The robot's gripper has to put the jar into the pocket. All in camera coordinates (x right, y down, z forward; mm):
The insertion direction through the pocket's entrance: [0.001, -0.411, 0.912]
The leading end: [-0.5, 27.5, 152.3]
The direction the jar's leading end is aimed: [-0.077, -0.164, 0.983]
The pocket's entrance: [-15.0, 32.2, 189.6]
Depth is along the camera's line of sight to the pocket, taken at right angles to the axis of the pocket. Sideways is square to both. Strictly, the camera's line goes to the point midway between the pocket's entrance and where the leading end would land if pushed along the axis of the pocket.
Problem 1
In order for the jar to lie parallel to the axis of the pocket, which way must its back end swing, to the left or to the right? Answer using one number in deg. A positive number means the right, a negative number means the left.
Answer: -3

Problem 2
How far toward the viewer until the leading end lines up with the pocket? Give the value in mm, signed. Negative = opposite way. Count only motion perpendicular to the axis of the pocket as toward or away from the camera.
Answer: -21

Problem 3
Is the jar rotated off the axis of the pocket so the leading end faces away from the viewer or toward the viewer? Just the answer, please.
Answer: Away

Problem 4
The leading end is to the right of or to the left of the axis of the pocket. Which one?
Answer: Right
